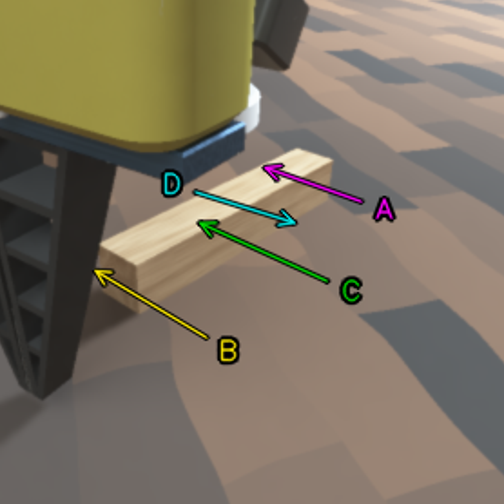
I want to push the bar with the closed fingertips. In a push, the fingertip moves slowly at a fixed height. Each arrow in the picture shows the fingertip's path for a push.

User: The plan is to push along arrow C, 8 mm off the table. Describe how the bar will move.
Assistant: It slides, and turns clockwise by about 25° (seen from above).
